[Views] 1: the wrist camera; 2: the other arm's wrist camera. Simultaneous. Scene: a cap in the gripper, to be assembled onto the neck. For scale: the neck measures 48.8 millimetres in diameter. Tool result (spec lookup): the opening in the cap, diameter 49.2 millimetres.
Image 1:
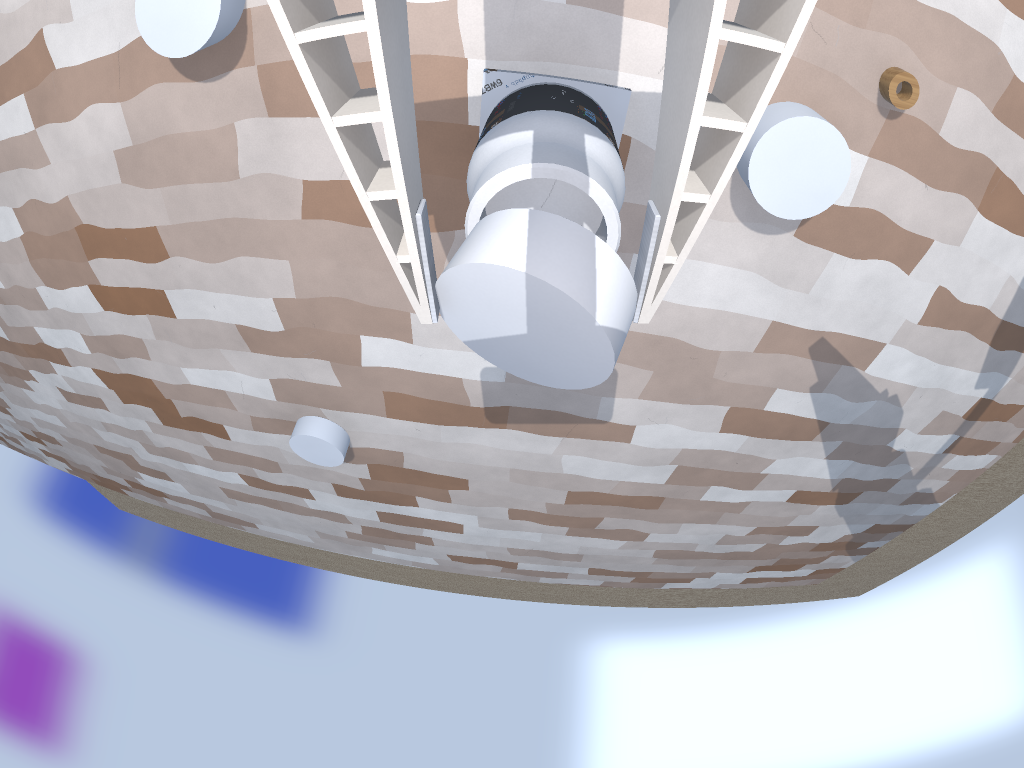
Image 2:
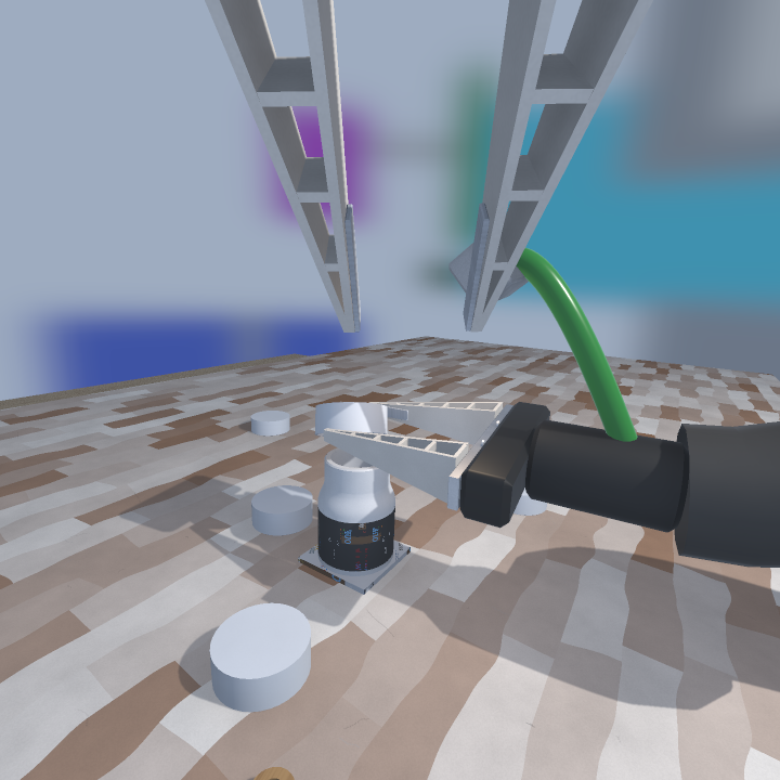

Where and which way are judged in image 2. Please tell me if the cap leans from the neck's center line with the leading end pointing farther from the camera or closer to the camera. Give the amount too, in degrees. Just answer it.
24° closer
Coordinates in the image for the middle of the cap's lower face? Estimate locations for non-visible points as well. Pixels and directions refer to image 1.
(549, 279)
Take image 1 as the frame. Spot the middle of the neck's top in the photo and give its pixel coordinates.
(542, 235)
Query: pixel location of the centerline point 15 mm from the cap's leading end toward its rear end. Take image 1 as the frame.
(528, 318)
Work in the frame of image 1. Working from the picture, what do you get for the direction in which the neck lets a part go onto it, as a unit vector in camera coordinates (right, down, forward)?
[0.09, -0.77, 0.64]
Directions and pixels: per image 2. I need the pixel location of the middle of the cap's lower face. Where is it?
(351, 435)
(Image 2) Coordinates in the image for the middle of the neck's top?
(357, 456)
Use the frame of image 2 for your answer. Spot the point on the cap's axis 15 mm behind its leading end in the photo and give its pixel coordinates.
(351, 414)
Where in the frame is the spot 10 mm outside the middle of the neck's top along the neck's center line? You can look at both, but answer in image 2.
(358, 443)
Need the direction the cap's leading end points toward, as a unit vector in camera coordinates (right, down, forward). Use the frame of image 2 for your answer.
[0.00, 0.98, -0.17]
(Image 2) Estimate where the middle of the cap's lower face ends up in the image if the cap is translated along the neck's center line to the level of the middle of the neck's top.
(351, 456)
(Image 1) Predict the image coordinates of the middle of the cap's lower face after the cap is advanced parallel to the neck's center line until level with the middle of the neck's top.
(551, 247)
